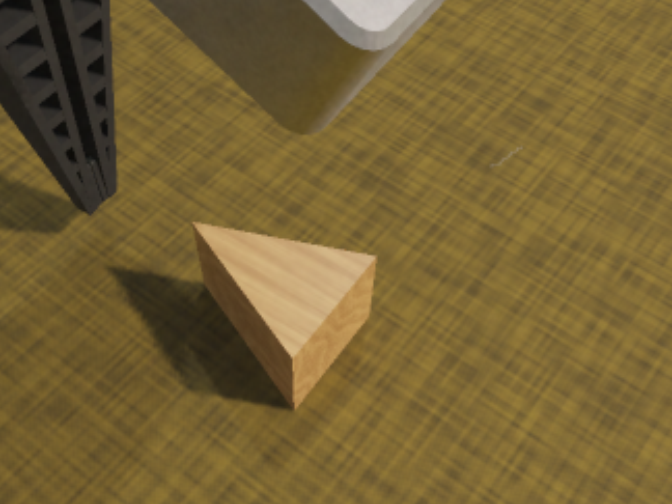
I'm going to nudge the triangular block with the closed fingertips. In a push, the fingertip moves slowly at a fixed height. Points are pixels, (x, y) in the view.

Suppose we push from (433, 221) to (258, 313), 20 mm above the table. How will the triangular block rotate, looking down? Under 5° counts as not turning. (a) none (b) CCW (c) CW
c
